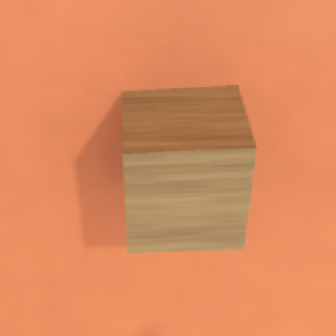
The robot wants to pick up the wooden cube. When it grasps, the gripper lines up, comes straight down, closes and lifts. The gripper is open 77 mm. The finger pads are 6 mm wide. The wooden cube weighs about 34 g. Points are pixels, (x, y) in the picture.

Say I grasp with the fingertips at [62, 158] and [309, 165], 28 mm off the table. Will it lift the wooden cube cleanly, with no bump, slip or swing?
Yes.
